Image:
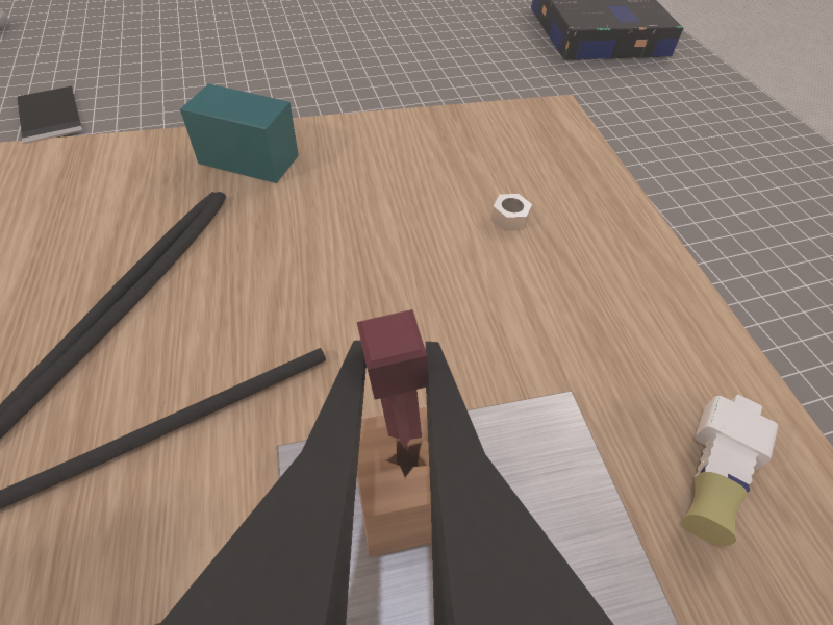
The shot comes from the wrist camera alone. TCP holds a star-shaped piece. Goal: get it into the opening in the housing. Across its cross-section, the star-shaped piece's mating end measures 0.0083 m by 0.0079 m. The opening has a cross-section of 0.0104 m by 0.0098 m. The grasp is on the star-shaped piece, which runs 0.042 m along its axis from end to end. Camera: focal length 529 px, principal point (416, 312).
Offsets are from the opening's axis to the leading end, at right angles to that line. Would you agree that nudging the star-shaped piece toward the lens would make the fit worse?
No
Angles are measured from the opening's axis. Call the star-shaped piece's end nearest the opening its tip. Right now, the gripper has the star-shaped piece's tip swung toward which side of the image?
Right
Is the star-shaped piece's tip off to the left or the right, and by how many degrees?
The right, 5°
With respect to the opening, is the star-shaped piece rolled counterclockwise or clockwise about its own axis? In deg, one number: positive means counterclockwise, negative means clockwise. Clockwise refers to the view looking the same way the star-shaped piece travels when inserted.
+1
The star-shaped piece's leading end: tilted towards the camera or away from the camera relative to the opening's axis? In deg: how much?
1° away
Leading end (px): (405, 432)
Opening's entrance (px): (407, 456)
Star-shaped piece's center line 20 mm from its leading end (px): (399, 392)
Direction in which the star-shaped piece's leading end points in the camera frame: [0.05, 0.61, 0.79]
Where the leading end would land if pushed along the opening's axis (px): (404, 445)
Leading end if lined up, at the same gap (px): (408, 443)
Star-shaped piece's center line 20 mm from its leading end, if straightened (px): (408, 391)
